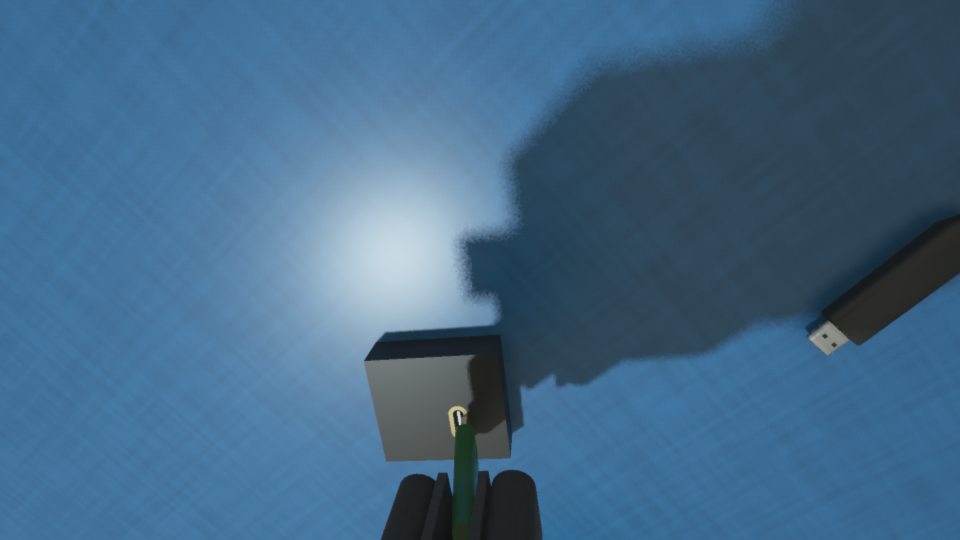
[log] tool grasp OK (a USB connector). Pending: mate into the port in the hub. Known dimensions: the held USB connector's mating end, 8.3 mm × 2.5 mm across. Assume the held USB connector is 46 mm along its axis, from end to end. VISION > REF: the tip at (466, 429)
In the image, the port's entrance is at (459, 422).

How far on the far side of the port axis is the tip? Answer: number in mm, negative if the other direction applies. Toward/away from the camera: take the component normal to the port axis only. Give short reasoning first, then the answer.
Tip at (466, 429), port at (459, 422)
Gap along the axis ≈ 0.7 mm
Pushed straight in, it lands at (466, 427)
Its miss has a component of 2.7 px farther from the camera
Scale that way ≈ 2.87 px/mm
Offset = 2.7 / 2.87 = 0.9 mm
Answer: 0.9
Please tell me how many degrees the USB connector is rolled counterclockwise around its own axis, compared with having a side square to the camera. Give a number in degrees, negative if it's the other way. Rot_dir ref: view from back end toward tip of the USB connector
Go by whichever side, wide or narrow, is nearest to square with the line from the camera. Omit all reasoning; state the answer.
8
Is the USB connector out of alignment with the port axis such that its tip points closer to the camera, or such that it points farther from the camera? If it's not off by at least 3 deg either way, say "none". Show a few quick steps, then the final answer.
Tip at (466, 429)
30 mm back along its center line: (466, 495)
If it were straight, that would be at (449, 511)
The difference has a component of 18.1 px closer to the camera
At about 3.37 px/mm, that's 18.1 / 3.37 = 5.4 mm
Its back end leans asin(5.4 / 30) = 10° that way, so its tip points farther from the camera
Answer: Farther
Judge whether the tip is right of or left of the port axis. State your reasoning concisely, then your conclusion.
Tip at (466, 429), port at (459, 422)
Gap along the axis ≈ 0.7 mm
Pushed straight in, it lands at (466, 427)
Its miss has a component of 8.3 px right
Scale that way ≈ 3.48 px/mm
Offset = 8.3 / 3.48 = 2.4 mm
Answer: Right
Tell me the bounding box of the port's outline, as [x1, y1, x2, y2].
[452, 409, 466, 435]
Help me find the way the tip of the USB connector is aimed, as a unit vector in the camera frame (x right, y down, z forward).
[-0.03, -0.19, 0.98]
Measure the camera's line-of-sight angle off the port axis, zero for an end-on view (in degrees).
38
